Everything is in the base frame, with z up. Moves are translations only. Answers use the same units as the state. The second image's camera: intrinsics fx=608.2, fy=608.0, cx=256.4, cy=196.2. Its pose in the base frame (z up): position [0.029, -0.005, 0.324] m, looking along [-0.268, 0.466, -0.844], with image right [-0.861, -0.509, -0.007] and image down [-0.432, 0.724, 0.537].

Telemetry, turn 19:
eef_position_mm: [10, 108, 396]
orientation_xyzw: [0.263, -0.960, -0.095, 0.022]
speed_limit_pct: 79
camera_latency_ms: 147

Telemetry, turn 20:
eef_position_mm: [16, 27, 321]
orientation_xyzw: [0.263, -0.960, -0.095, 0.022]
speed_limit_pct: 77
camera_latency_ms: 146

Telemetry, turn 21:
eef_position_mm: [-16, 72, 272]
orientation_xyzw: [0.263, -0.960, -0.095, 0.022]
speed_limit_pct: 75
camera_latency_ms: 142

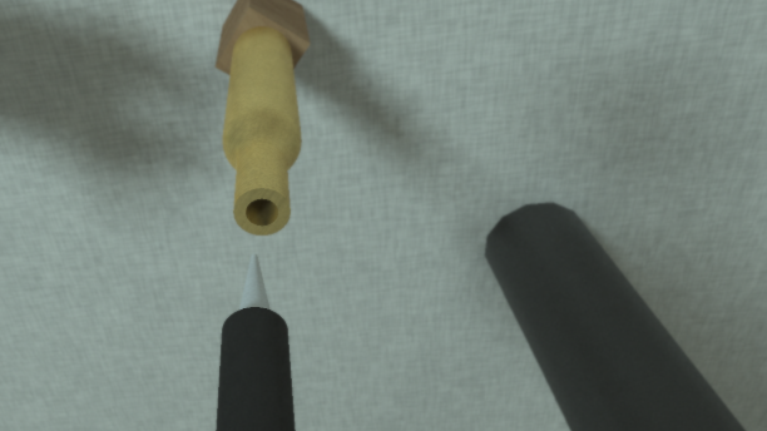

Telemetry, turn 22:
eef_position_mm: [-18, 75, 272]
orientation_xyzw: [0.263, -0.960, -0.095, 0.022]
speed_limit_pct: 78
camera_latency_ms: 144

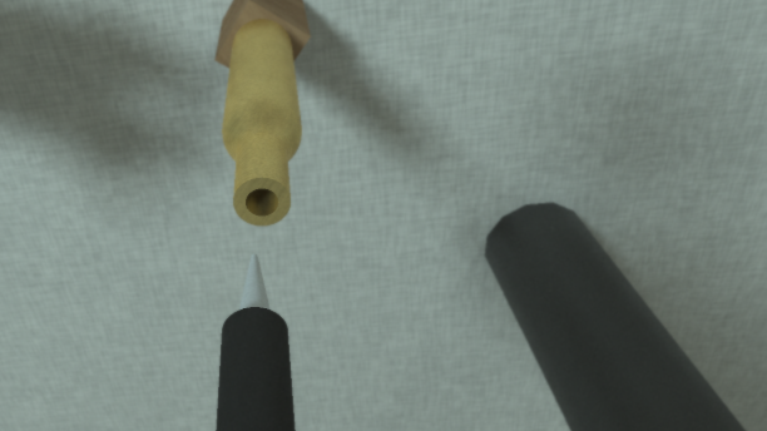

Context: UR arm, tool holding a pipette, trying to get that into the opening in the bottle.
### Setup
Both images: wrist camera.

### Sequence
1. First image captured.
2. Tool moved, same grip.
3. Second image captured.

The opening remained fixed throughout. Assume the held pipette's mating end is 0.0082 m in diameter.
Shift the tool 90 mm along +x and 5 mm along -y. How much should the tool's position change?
[90, -5, 0]
